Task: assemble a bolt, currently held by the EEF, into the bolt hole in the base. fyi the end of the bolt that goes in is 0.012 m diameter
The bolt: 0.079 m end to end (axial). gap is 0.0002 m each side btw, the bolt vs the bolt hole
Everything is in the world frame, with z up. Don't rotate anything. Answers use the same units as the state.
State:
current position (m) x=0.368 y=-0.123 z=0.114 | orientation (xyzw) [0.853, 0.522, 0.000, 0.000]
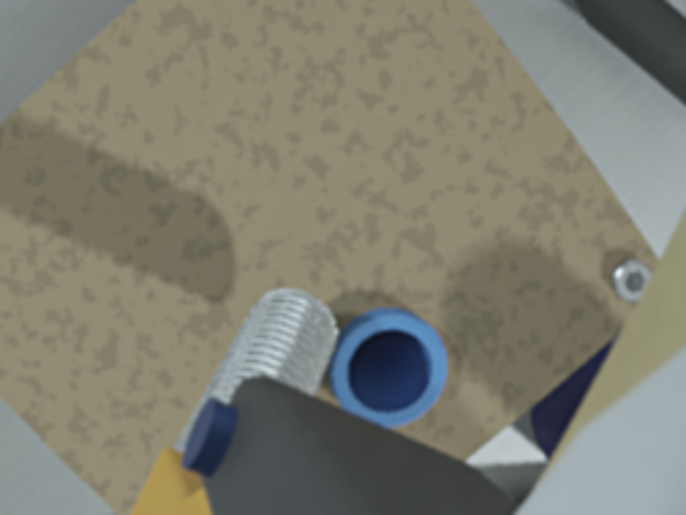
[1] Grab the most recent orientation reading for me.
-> [0.853, 0.522, 0.000, 0.000]
